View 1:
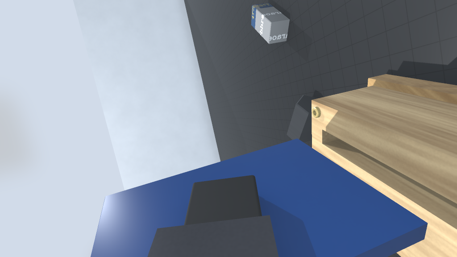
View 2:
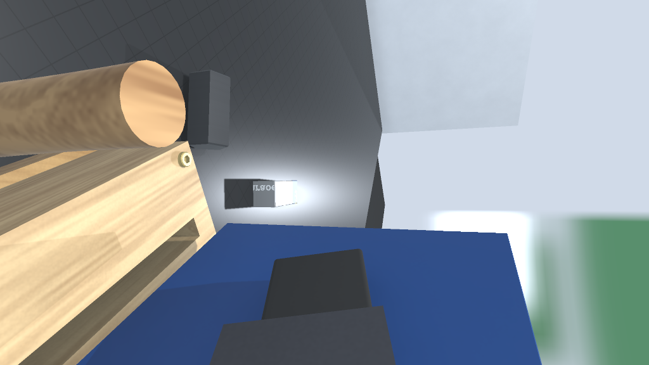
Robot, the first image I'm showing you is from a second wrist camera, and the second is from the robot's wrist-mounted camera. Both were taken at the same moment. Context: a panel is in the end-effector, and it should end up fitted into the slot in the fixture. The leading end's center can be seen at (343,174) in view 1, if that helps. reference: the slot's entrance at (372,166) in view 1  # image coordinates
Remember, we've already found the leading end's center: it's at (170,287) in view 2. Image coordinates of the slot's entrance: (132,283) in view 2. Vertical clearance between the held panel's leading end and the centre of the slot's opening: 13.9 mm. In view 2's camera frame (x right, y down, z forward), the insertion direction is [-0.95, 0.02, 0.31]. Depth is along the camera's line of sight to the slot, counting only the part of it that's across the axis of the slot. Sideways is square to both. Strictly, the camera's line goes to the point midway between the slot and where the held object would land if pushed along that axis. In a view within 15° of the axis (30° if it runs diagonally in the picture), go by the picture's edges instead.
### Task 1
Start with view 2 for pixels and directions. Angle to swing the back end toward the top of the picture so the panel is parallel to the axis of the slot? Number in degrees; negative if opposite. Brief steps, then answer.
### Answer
Leading end at (170,287)
50 mm back along its center line: (326,306)
If it were straight, that would be at (329,302)
The difference has a component of 4.1 px toward the bottom of the picture
At about 4.17 px/mm, that's 4.1 / 4.17 = 1.0 mm
Its back end leans asin(1.0 / 50) = 1° that way, so its leading end points toward the top of the picture
So: 1
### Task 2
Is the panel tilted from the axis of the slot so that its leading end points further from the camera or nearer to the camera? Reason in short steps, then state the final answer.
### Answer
If it were straight, the panel would be seen about 50° from end-on
It's seen about 48° from end-on
Its back end leans 50 - 48 = 2° nearer to the camera, so its leading end points further from the camera
So: Further
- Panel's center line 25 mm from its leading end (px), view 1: (288,193)
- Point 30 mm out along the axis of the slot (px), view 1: (308,186)
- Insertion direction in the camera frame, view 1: [0.95, -0.23, 0.20]
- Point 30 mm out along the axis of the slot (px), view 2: (215,291)
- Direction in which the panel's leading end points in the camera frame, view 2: [-0.94, 0.01, 0.34]
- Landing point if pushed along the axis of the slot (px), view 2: (133,284)
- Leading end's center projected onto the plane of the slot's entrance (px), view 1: (372,165)
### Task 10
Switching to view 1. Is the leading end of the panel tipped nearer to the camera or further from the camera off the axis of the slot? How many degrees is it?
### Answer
1 degree further
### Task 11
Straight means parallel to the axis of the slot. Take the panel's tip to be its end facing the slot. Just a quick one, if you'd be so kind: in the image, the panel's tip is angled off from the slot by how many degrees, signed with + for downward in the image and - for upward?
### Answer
-2°
